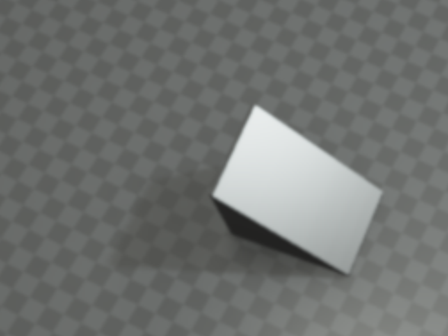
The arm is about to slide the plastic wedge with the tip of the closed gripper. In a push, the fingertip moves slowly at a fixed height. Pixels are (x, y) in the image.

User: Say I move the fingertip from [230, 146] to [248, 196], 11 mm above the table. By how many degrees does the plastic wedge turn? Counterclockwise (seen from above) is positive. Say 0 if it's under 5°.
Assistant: 20
